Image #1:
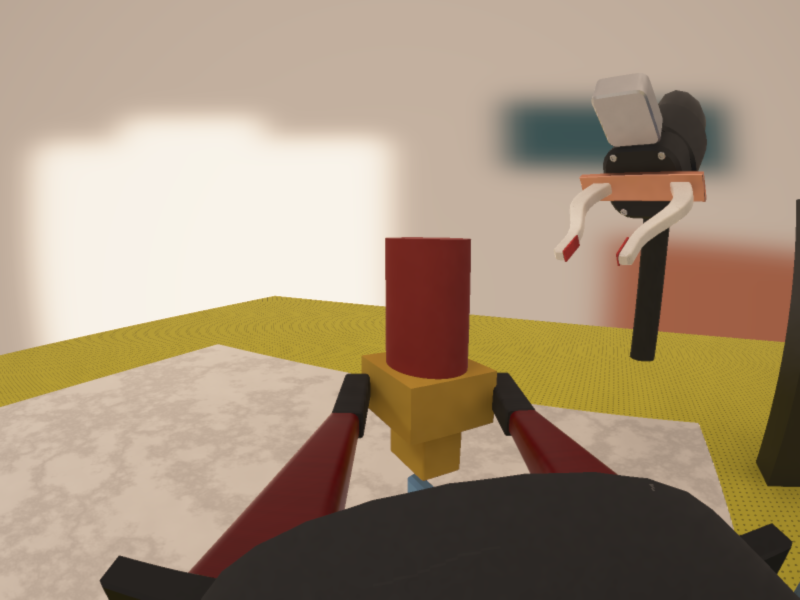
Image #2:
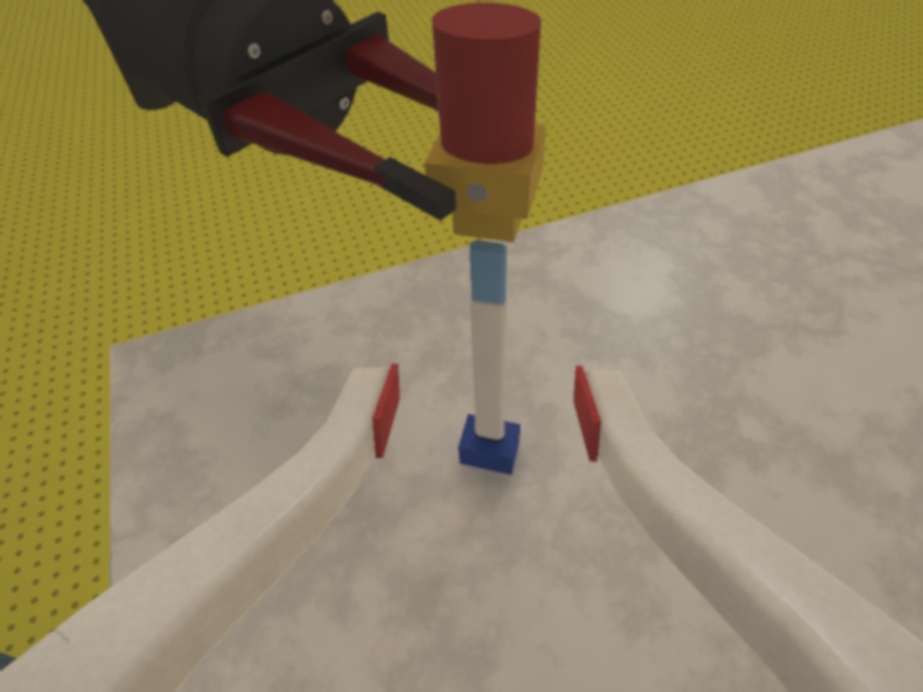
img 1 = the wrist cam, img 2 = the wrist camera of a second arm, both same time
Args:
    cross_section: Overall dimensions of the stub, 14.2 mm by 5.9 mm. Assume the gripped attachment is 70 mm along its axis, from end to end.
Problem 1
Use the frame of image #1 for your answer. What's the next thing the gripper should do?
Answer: It's lined up and straight, so slide it straight on.

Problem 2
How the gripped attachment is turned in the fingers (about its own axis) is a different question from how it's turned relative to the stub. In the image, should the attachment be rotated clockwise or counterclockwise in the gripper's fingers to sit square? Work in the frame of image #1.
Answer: clockwise
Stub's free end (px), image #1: (422, 481)
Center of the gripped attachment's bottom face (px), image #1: (423, 460)
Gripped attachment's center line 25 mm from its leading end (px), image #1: (425, 389)
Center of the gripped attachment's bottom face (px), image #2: (487, 226)
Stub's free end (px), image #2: (488, 243)
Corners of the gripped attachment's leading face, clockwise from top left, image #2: (462, 210), (521, 218), (514, 243), (452, 234)
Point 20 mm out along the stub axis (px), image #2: (487, 199)
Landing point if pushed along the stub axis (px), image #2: (487, 244)
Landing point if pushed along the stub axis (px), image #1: (423, 481)
